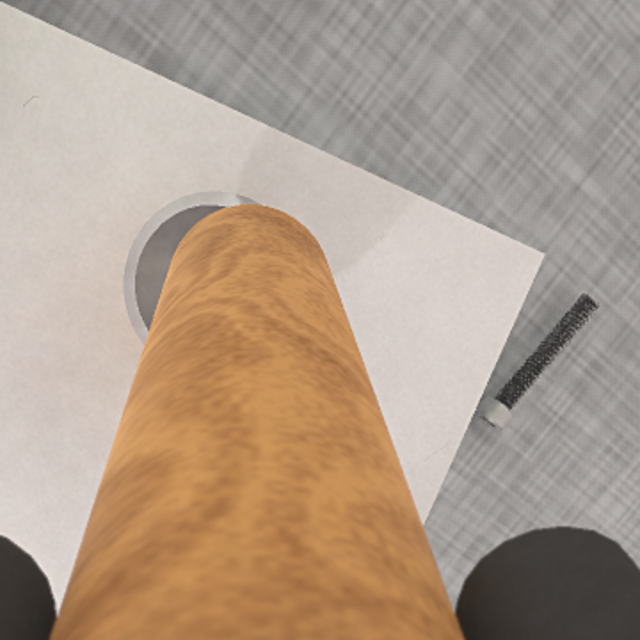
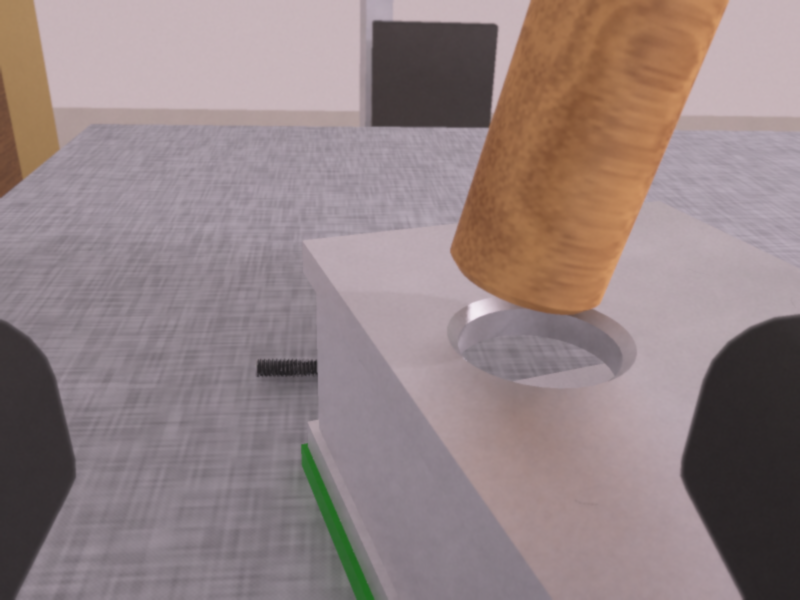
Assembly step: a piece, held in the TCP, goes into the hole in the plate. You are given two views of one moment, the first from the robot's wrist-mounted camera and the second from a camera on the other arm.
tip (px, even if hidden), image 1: [249, 286]
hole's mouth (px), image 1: [216, 289]
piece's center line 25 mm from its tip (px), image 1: [250, 332]
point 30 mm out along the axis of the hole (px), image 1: [238, 301]
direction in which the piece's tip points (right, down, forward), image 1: [-0.04, -0.48, 0.88]
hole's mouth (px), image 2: [540, 336]
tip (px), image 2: [522, 281]
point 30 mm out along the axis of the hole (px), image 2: [562, 168]
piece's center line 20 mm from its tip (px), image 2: [563, 171]
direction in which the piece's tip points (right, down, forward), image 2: [-0.27, 0.88, 0.39]
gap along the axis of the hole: 9.1 mm
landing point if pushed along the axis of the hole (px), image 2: [516, 328]
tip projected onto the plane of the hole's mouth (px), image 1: [242, 283]
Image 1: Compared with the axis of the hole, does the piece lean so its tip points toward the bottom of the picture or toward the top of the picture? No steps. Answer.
up
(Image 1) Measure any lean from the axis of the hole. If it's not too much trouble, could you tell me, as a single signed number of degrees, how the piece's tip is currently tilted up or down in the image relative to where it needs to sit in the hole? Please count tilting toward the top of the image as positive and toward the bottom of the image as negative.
+11°
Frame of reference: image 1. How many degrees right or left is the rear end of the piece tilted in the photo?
8° left.
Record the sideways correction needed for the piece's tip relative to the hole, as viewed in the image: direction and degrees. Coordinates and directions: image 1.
Left, 8°
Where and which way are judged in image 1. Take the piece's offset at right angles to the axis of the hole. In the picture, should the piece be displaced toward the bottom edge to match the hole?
Yes
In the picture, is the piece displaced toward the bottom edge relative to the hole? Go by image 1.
No
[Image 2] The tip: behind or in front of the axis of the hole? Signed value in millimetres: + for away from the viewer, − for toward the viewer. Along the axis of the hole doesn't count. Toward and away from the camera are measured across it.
1.9
